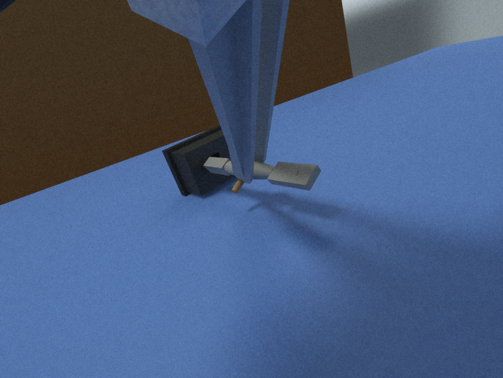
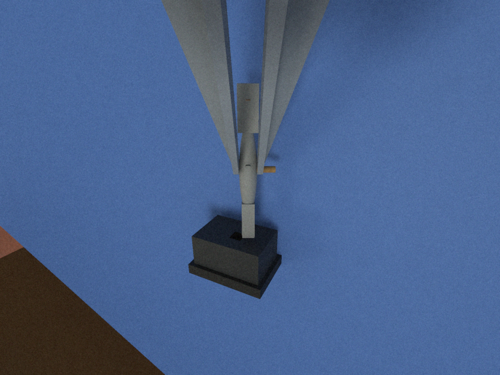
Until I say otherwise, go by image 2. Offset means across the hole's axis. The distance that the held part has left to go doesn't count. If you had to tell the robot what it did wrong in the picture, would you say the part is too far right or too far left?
I'd say it's too far right.
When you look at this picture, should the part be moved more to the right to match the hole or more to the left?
left
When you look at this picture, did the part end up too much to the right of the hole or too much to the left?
right
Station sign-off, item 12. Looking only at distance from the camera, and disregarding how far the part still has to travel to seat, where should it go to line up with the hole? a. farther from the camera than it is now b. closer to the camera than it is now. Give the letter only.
a
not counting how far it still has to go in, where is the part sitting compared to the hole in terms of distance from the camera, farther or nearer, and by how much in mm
nearer, 2.9 mm
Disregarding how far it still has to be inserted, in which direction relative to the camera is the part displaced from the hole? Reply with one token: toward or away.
toward
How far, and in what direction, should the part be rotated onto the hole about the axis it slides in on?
26 degrees clockwise
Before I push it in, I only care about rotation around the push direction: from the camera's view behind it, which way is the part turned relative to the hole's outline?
Counterclockwise
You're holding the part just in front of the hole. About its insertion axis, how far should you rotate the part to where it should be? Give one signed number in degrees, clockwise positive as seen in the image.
+26°
